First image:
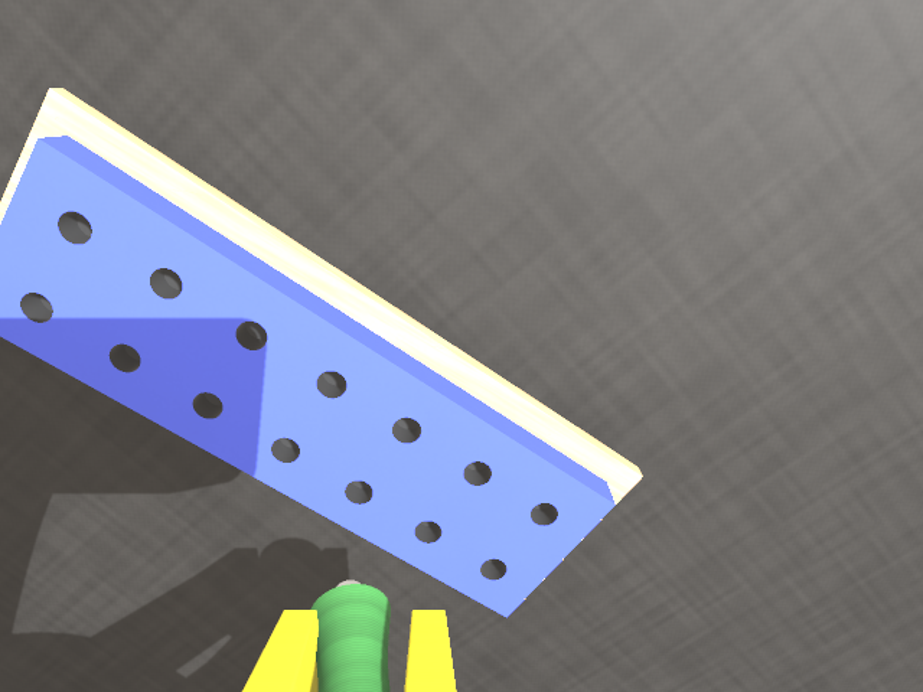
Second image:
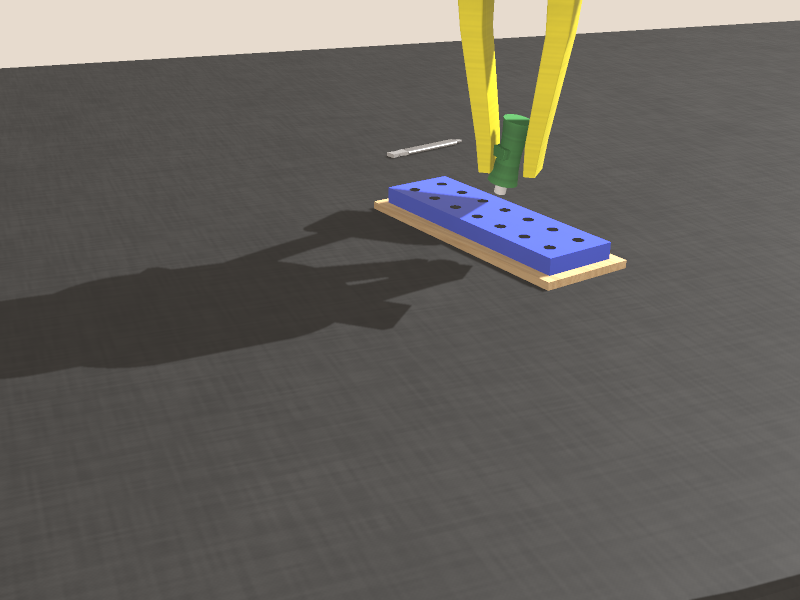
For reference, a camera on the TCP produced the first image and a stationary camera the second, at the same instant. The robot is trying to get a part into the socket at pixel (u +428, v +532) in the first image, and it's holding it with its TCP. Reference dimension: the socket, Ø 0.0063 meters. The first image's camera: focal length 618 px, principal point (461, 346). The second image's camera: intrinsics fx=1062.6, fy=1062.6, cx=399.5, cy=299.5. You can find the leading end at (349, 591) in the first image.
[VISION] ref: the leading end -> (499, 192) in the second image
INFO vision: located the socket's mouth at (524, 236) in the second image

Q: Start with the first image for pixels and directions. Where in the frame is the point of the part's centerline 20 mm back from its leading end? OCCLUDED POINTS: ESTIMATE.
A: (353, 680)
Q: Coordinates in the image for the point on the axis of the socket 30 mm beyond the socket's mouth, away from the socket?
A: (419, 638)
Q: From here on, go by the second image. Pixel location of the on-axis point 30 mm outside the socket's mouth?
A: (528, 179)
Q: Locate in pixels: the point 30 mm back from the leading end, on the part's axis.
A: (514, 136)
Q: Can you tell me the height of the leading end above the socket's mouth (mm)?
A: 21 mm
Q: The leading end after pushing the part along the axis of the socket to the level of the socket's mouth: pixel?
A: (497, 231)
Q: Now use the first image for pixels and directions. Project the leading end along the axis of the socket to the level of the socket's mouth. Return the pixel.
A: (364, 524)
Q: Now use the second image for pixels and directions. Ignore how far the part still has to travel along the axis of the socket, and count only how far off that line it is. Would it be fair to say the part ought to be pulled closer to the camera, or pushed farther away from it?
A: pulled
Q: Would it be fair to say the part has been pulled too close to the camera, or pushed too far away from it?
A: pushed
